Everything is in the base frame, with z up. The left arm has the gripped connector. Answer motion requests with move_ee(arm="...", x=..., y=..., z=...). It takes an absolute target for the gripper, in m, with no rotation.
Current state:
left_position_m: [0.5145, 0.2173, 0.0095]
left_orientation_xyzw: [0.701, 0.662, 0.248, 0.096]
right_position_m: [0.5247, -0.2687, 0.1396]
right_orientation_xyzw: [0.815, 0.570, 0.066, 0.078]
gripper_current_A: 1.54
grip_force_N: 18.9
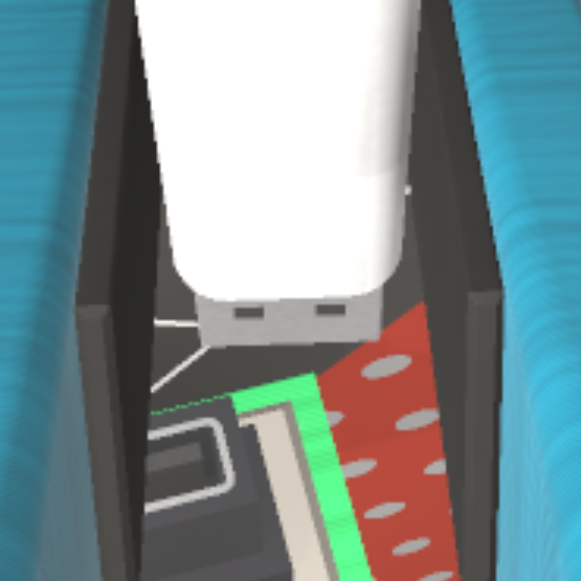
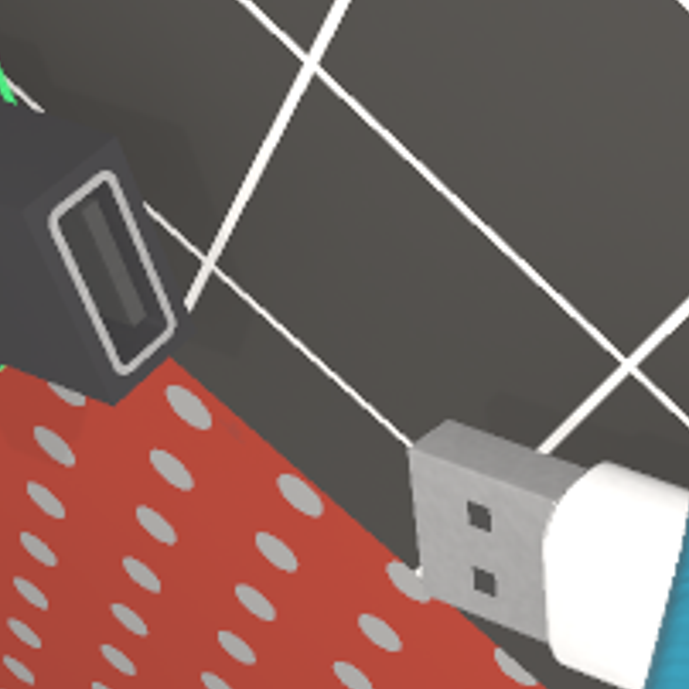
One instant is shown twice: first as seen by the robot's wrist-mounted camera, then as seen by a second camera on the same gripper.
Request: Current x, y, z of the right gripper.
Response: [0.5247, -0.2687, 0.1396]
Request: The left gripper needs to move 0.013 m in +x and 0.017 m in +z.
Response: move_ee(arm="left", x=0.5275, y=0.2173, z=0.0265)
